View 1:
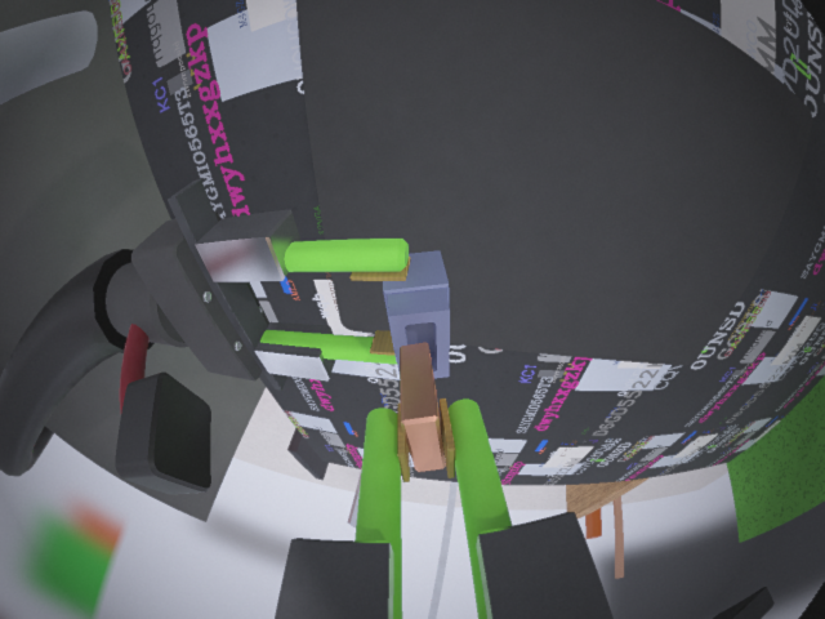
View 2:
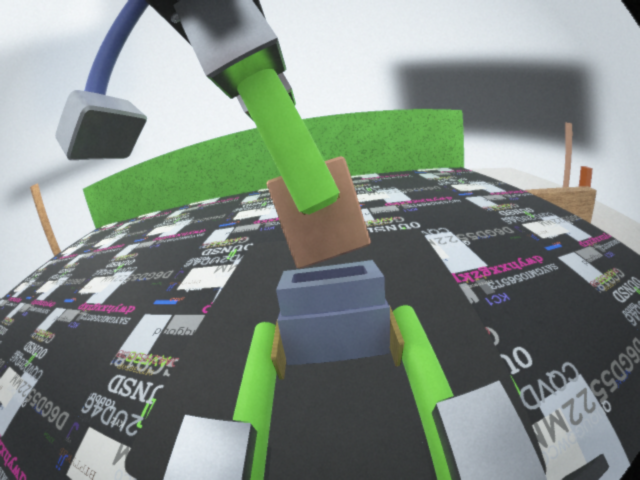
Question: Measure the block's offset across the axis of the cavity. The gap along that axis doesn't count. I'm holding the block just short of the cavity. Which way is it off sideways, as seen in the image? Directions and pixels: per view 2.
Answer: Right.
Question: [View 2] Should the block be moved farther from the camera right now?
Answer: Yes
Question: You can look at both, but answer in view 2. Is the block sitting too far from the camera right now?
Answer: No
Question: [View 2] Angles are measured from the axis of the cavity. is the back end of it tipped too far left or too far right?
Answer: left
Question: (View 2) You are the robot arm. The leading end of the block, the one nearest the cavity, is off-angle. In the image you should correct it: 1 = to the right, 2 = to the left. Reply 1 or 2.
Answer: 2
